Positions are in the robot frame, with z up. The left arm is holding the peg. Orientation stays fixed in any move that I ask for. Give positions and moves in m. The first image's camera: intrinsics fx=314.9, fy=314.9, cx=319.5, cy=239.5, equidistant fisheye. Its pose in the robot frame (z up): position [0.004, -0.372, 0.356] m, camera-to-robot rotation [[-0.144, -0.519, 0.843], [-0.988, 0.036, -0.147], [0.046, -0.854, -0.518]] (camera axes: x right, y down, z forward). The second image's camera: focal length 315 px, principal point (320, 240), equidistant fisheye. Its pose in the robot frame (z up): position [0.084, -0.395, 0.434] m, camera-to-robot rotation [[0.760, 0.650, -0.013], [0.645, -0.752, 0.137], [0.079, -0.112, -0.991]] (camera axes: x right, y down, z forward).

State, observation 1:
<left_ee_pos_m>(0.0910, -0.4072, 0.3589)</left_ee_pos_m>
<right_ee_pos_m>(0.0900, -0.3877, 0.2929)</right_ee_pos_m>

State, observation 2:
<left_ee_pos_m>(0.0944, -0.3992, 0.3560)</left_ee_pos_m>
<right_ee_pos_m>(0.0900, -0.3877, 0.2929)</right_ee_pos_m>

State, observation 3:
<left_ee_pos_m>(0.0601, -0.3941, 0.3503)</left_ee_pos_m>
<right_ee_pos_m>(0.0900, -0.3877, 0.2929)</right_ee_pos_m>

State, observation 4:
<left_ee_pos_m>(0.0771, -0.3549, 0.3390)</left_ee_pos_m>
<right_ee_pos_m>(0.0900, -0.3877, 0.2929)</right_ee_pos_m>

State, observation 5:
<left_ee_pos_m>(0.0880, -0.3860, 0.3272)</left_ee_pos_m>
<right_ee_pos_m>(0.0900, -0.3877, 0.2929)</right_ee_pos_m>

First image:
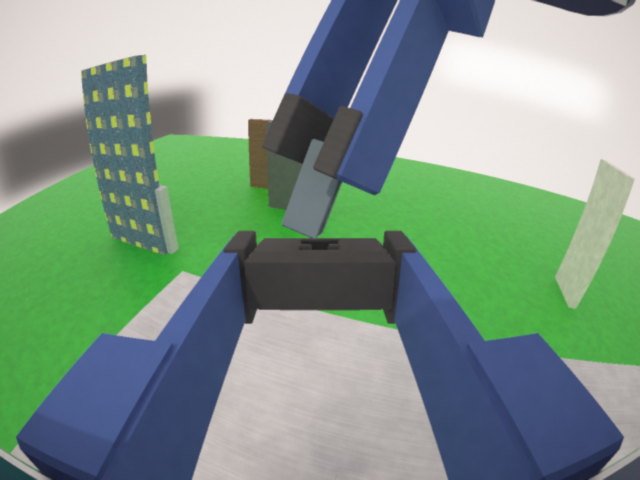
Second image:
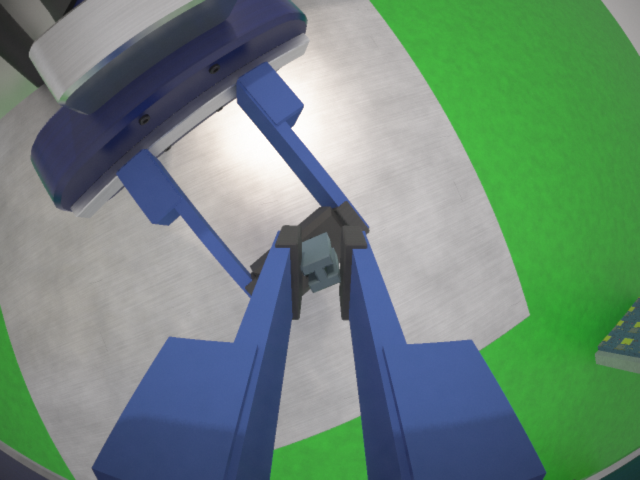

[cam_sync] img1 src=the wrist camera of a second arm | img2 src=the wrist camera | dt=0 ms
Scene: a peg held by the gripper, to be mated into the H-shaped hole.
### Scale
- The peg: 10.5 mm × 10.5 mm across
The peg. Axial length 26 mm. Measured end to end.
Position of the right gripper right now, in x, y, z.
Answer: (0.0900, -0.3877, 0.2929)
